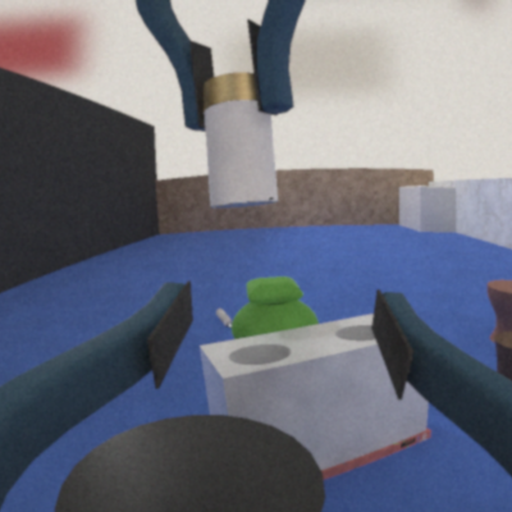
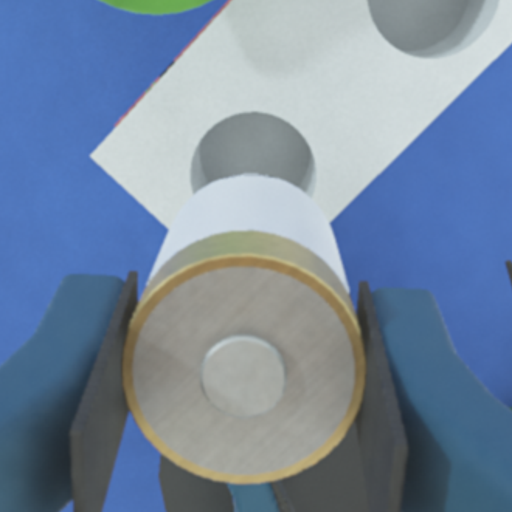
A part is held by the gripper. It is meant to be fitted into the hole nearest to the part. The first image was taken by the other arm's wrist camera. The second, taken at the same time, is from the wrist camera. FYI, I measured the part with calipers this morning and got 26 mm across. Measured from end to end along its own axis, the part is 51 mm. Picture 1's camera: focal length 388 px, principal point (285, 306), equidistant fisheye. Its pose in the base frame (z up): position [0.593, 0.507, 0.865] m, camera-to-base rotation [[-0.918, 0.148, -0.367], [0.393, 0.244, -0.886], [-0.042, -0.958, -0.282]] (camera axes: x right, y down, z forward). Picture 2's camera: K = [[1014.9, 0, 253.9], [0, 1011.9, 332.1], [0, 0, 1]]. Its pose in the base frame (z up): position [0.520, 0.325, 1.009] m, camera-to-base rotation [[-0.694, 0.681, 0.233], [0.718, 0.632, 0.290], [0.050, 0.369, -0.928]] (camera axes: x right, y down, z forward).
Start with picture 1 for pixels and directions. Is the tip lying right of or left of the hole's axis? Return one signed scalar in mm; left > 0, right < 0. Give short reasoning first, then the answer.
Tip at (244, 204), hole at (259, 353)
Gap along the axis ≈ 60.9 mm
Pushed straight in, it lands at (258, 355)
Its miss has a component of 2.1 px left
Scale that way ≈ 2.42 px/mm
Offset = 2.1 / 2.42 = 0.9 mm
Final answer: 0.9
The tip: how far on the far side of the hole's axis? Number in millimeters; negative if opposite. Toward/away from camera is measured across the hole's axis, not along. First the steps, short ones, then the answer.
Tip at (244, 204), hole at (259, 353)
Gap along the axis ≈ 60.9 mm
Pushed straight in, it lands at (258, 355)
Its miss has a component of 1.8 px towards the camera
Scale that way ≈ 0.77 px/mm
Offset = 1.8 / 0.77 = 2.3 mm
Final answer: -2.3
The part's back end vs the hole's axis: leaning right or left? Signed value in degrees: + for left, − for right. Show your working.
Tip at (244, 204)
50 mm back along its center line: (235, 84)
If it were straight, that would be at (235, 84)
The difference has a component of 0.0 px left
At about 2.53 px/mm, that's 0.0 / 2.53 = 0.0 mm
Its back end leans asin(0.0 / 50) = 0° that way
Final answer: 0
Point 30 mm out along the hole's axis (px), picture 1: (253, 282)
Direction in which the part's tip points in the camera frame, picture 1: [0.08, 0.98, 0.21]
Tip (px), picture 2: (250, 258)
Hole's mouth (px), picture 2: (253, 175)
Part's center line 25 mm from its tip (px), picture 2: (247, 306)
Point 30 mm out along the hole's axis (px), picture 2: (251, 203)
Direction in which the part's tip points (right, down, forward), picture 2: [0.01, -0.31, 0.95]
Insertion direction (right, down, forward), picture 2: [0.01, -0.31, 0.95]
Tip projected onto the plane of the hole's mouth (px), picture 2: (255, 187)
